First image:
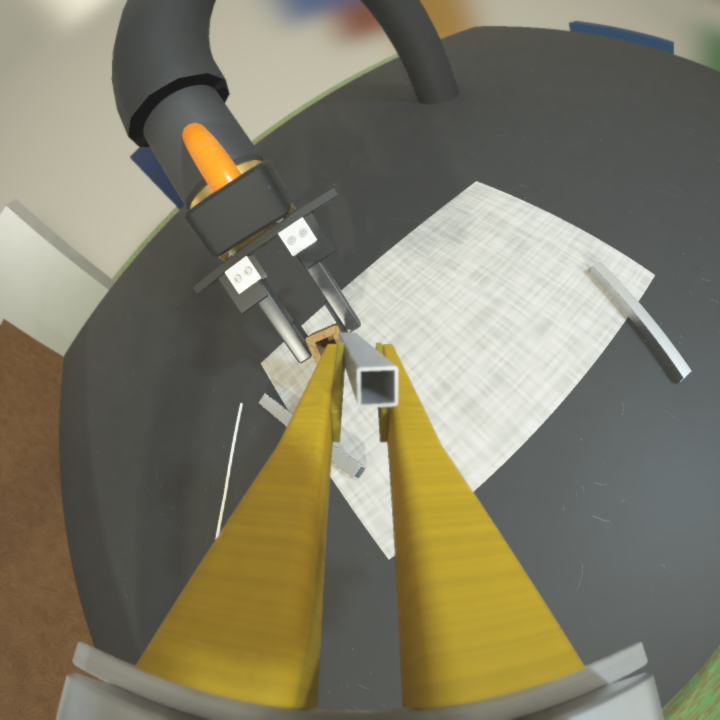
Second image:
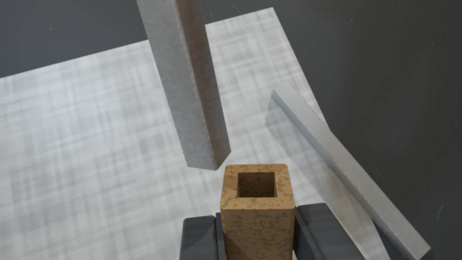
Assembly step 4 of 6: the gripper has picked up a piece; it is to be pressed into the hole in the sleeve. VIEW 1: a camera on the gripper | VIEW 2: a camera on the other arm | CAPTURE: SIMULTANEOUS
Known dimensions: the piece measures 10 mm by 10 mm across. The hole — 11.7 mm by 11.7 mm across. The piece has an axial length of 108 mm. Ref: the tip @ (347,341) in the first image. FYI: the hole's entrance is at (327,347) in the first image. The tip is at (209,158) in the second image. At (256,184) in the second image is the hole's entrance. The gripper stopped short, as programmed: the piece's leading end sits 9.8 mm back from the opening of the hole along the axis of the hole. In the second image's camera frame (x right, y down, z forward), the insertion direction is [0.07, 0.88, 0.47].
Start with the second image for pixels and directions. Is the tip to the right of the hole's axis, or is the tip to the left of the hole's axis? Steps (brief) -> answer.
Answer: Tip at (209,158), hole at (256,184)
Gap along the axis ≈ 9.8 mm
Pushed straight in, it lands at (213,184)
Its miss has a component of 43.2 px to the left
Scale that way ≈ 3.28 px/mm
Offset = 43.2 / 3.28 = 13.2 mm
Answer: left
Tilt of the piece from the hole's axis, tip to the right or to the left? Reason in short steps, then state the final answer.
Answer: Tip at (209,158)
30 mm back along its center line: (183,55)
If it were straight, that would be at (195,53)
The difference has a component of 13.0 px to the left
At about 4.2 px/mm, that's 13.0 / 4.2 = 3.1 mm
Its back end leans asin(3.1 / 30) = 6° that way, so its tip points to the right
Answer: right
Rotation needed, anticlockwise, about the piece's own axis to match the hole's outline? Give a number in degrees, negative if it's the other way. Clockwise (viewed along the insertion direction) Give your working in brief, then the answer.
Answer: Across its tip, its midline runs from (195,156) to (224,160)
Matched to the hole, that would run from (193,160) to (226,156)
So it's rolled about 21° clockwise
Answer: 21
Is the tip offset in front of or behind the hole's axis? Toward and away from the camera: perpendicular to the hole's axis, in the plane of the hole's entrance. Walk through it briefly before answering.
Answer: Tip at (209,158), hole at (256,184)
Gap along the axis ≈ 9.8 mm
Pushed straight in, it lands at (213,184)
Its miss has a component of 2.9 px away from the viewer
Scale that way ≈ 2.14 px/mm
Offset = 2.9 / 2.14 = 1.4 mm
Answer: behind
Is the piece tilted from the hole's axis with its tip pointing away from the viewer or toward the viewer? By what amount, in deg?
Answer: toward, 1 deg
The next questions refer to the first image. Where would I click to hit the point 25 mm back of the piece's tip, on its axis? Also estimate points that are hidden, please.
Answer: (351,346)
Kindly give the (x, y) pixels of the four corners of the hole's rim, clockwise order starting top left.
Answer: (314,342), (332,334), (340,353), (322,360)
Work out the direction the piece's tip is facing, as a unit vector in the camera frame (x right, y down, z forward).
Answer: [-0.10, -0.16, 0.98]
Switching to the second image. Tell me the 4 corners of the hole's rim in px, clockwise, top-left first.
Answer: (238,172), (274,171), (277,197), (236,197)
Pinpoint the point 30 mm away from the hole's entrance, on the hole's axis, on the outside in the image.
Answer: (253,90)
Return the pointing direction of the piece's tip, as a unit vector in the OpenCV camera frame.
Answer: [0.17, 0.87, 0.46]
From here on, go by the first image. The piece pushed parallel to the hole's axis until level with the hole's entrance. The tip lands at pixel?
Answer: (348,339)
